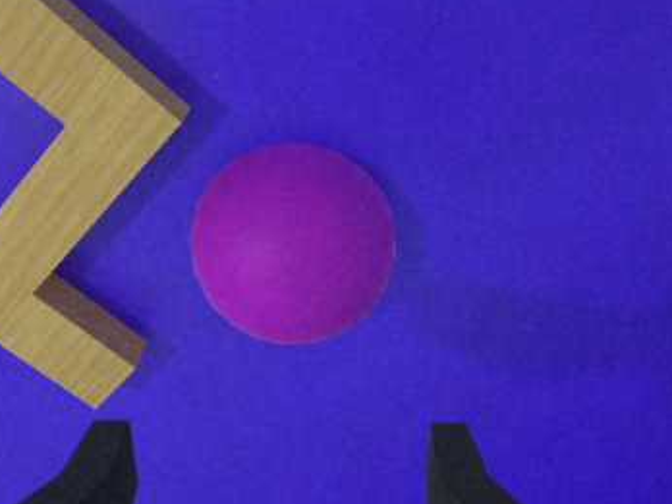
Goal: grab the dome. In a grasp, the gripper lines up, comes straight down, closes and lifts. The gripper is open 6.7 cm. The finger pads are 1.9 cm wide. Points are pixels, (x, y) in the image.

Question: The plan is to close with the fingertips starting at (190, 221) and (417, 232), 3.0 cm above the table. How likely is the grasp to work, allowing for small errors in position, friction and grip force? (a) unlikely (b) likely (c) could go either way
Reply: a
